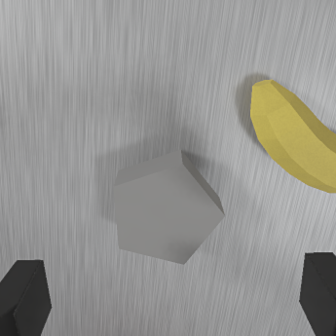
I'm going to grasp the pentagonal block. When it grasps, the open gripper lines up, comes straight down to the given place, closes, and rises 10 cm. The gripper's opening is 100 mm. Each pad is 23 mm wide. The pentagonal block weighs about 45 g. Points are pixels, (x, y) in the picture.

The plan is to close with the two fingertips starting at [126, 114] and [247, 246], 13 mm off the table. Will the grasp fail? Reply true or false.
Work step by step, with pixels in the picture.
Way in: clear.
The fingers overlap it by 8 mm from their tips.
Width at the pads: 46 mm
Once gripped, the pads press on it about 20° from head-on.
Weight: about 45 g
Center of mass: [164, 207], 19 mm horizontally from the middle of where it's gripped
The pads can hold that.
Answer: false
